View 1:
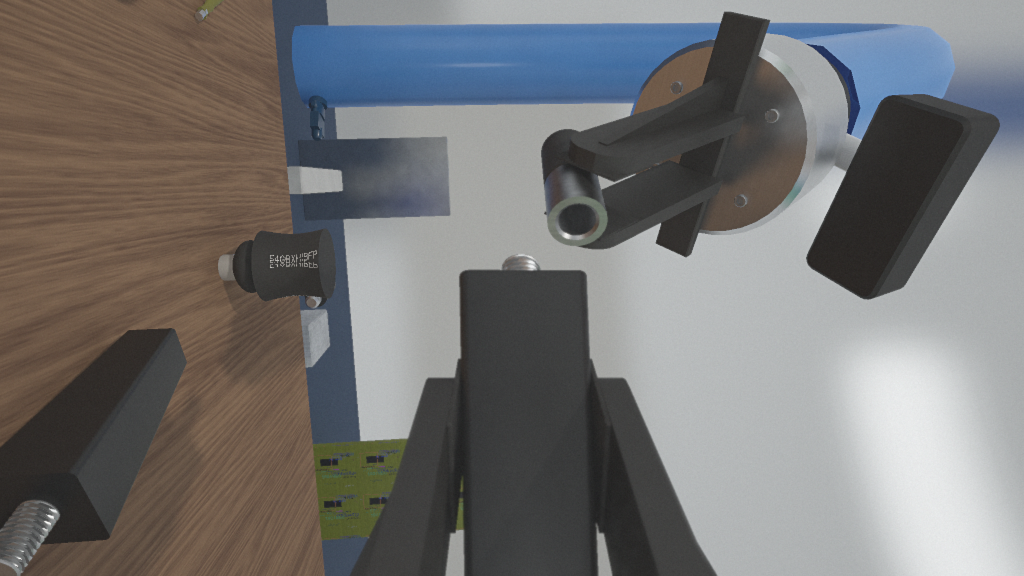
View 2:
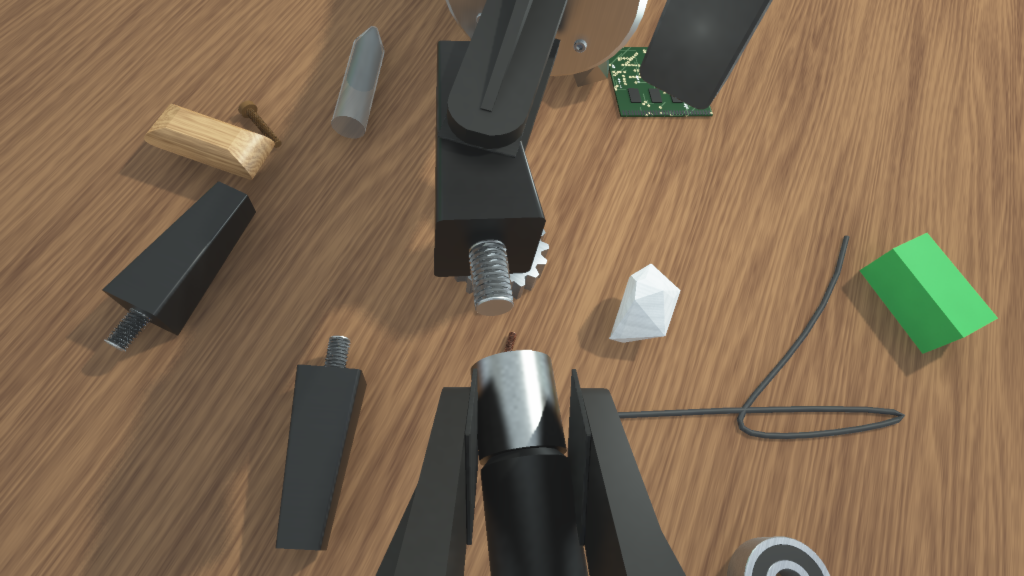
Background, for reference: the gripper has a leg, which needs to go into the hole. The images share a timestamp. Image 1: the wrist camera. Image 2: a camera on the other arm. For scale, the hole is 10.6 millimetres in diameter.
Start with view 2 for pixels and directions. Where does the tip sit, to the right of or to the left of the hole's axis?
Left
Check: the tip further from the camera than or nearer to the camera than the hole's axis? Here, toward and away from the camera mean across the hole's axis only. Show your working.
View 2: tip at (494, 307), hole at (511, 366)
View 1: tip at (520, 268), hole at (577, 222)
Let g be the gap along the axis, d the offset away from view 2's camera, and s the offset to the right in view 2
s ≈ -1.9 mm
In view 2 it looks 14.7 mm out along the axis: 0.94 g - 0.34 d = 14.7
In view 1 it looks -15.5 mm across the axis (right is positive): -0.93 d + 0.37 s = -15.5
Solving: g = 21.4 mm, d = 15.9 mm
So: Further
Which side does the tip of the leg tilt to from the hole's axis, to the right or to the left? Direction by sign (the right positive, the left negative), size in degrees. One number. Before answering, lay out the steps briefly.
Tip at (494, 307)
50 mm back along its center line: (474, 152)
If it were straight, that would be at (474, 152)
The difference has a component of 0.0 px to the right
At about 3.47 px/mm, that's 0.0 / 3.47 = 0.0 mm
Its rear end leans asin(0.0 / 50) = 0° that way
So: 0
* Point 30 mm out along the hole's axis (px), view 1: (589, 293)
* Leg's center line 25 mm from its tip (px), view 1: (522, 341)
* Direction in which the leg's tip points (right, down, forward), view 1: [0.00, -0.64, 0.77]
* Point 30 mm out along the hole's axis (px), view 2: (494, 243)
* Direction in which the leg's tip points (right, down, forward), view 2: [0.13, 0.87, -0.48]
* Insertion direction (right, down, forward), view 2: [0.13, 0.87, -0.48]
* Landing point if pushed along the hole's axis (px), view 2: (505, 391)
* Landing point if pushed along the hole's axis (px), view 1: (519, 219)
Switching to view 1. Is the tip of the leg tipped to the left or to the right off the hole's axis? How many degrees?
0°
